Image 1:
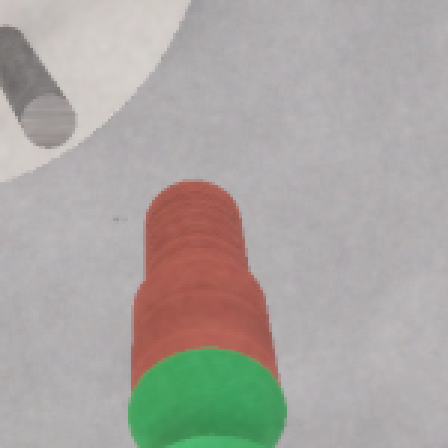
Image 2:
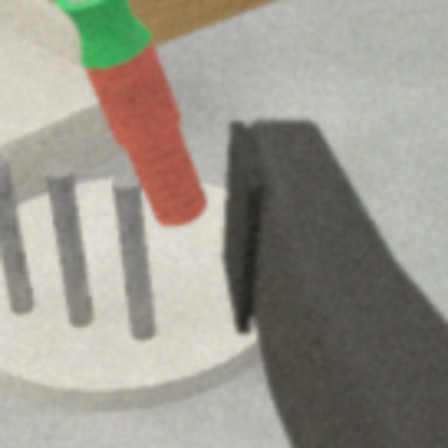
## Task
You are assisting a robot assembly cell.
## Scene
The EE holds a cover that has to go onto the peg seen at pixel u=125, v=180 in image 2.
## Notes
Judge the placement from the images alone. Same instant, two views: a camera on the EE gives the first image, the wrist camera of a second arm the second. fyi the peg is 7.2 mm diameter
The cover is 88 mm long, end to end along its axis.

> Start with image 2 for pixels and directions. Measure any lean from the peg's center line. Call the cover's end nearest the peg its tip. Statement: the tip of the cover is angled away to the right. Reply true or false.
true

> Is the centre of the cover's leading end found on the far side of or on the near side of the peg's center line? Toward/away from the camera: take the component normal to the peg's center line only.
Near side

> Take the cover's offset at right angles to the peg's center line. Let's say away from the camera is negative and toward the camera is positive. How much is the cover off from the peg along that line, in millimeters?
+20.1 mm

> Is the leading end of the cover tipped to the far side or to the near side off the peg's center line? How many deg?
1° to the far side
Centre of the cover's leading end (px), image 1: [193, 223]
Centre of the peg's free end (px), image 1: [48, 121]
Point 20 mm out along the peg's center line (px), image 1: [74, 165]
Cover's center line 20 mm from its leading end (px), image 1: [198, 294]
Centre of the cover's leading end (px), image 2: [181, 210]
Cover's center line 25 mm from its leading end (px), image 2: [146, 125]
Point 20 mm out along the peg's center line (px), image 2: [117, 111]
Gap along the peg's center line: 2.9 mm
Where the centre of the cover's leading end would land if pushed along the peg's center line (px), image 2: [182, 220]
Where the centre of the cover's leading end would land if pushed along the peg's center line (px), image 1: [187, 216]

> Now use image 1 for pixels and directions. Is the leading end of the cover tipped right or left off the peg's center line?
Right

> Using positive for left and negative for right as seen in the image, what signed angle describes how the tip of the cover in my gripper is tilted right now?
-13°

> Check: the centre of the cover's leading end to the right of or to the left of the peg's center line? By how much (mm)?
18.8 mm right

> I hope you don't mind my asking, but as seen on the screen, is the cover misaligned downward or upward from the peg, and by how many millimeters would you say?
Downward, 14.5 mm
